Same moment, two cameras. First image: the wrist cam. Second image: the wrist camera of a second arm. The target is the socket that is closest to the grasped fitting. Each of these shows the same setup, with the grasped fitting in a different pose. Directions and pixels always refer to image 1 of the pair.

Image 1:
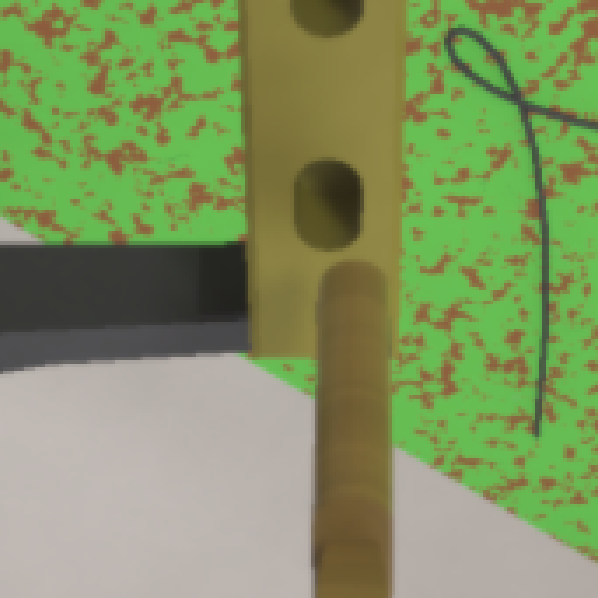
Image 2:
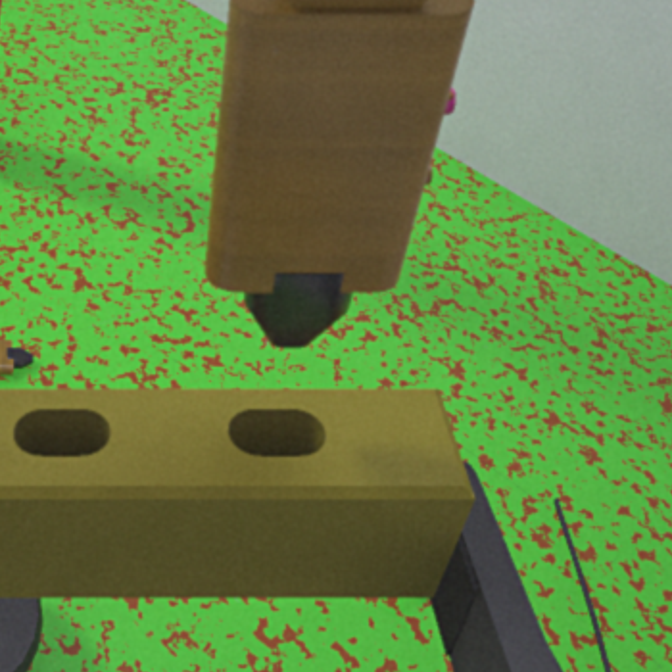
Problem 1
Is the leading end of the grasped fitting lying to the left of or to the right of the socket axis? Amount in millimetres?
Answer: Right, 3 mm

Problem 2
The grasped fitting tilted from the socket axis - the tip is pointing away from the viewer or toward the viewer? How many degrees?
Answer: 0°

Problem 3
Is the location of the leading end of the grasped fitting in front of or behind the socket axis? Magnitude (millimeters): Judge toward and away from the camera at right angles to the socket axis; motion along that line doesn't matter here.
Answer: 0 mm
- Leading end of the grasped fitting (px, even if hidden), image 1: (353, 283)
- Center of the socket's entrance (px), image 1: (328, 206)
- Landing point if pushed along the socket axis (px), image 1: (354, 207)

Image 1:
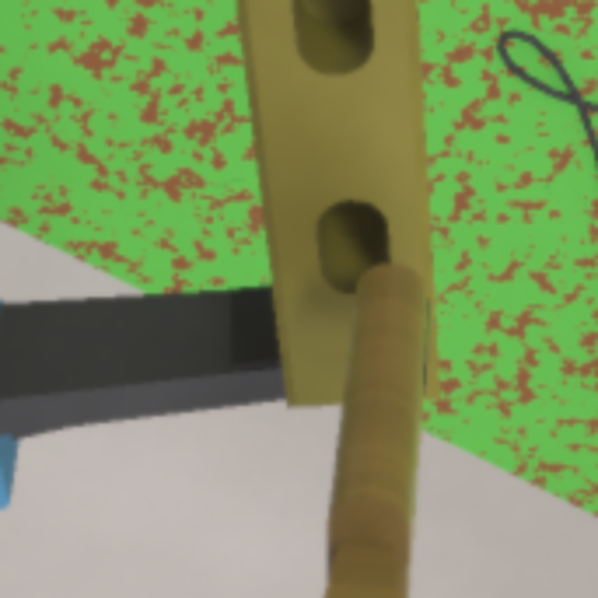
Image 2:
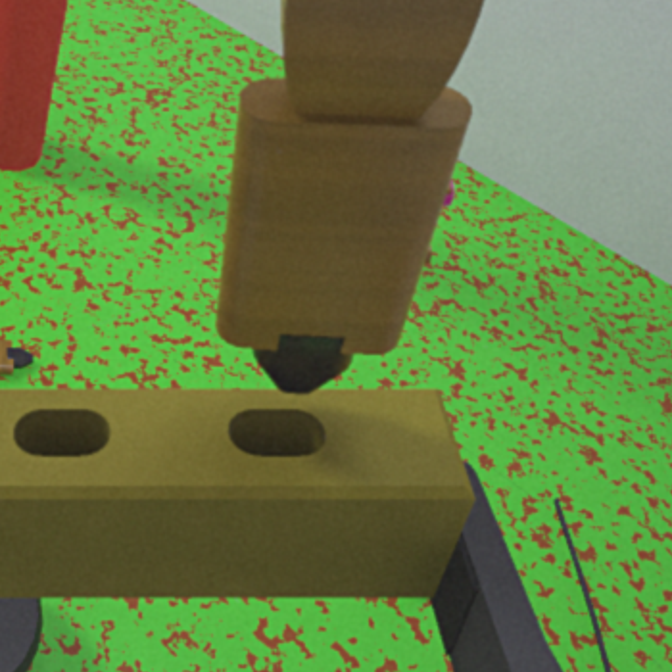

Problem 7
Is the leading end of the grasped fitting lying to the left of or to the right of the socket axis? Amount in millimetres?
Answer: Right, 5 mm

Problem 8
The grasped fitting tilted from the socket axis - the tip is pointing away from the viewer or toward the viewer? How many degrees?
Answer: 0°

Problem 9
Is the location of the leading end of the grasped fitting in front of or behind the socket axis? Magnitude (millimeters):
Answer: Behind, 2 mm
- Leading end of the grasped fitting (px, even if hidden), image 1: (396, 287)
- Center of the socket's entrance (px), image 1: (354, 248)
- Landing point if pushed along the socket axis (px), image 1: (396, 264)
